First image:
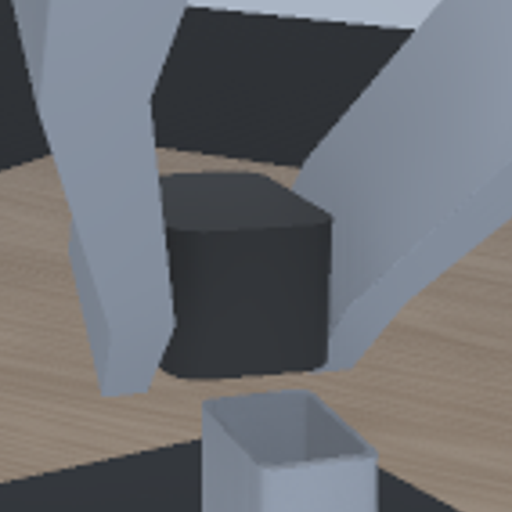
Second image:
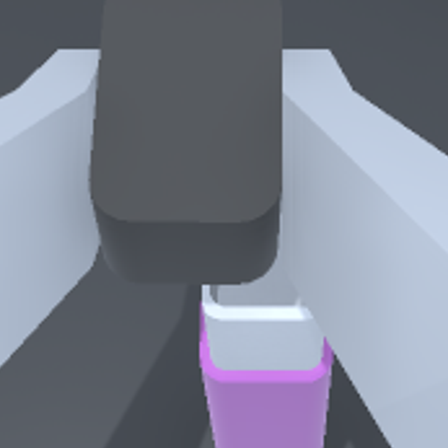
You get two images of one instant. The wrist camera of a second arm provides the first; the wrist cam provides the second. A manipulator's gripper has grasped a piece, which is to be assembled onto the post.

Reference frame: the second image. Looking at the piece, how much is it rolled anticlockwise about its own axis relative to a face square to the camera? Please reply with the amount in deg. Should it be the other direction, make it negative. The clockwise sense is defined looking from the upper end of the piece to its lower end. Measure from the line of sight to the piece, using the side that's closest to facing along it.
-5.3
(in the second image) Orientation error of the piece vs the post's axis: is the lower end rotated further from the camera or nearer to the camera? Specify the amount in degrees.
nearer, 1.7°
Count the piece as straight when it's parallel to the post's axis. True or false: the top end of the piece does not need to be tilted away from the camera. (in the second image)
True
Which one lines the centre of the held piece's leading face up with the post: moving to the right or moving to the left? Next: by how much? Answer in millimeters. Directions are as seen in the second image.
right, 8.5 mm
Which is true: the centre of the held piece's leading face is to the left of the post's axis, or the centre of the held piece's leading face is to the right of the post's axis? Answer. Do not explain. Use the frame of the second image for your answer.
left
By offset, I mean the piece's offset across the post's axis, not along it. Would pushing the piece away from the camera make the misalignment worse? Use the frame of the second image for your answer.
Yes
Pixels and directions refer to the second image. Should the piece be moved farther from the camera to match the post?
No
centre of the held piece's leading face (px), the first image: (215, 340)
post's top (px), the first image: (286, 427)
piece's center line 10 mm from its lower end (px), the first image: (216, 264)
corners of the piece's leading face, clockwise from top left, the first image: (102, 314), (252, 302), (339, 369), (174, 384)
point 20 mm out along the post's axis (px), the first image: (288, 278)
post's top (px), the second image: (265, 219)
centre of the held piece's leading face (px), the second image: (194, 163)
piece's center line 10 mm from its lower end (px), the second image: (191, 125)
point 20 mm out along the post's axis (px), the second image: (263, 155)
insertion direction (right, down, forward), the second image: [0.00, 0.52, 0.86]
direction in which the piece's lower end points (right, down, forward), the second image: [-0.03, 0.54, 0.84]
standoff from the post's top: 11.9 mm
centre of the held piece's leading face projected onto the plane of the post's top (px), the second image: (199, 200)
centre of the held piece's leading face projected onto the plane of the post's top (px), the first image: (215, 428)
